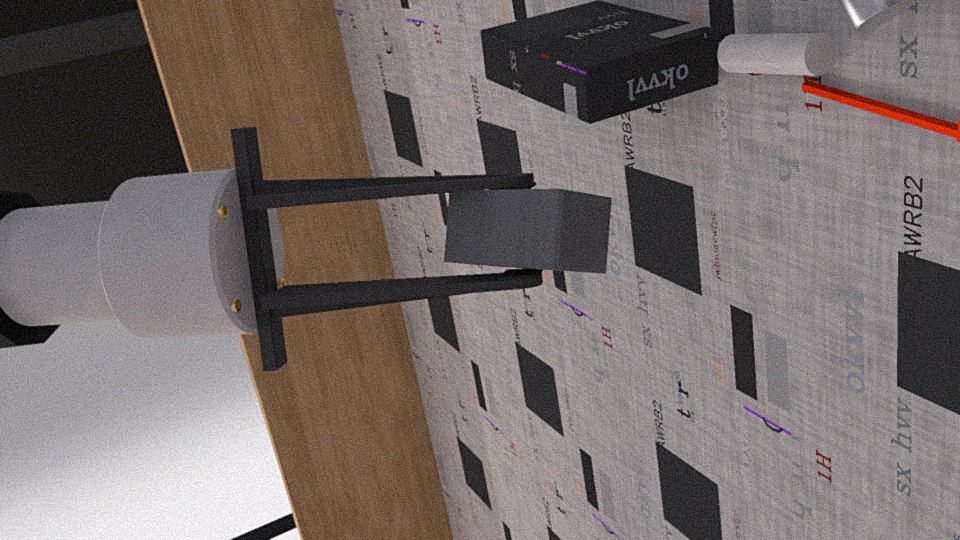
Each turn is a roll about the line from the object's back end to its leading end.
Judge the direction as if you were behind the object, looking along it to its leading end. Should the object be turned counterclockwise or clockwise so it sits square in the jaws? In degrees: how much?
clockwise, 14°
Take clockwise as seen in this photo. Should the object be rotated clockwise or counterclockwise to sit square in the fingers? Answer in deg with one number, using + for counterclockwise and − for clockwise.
14
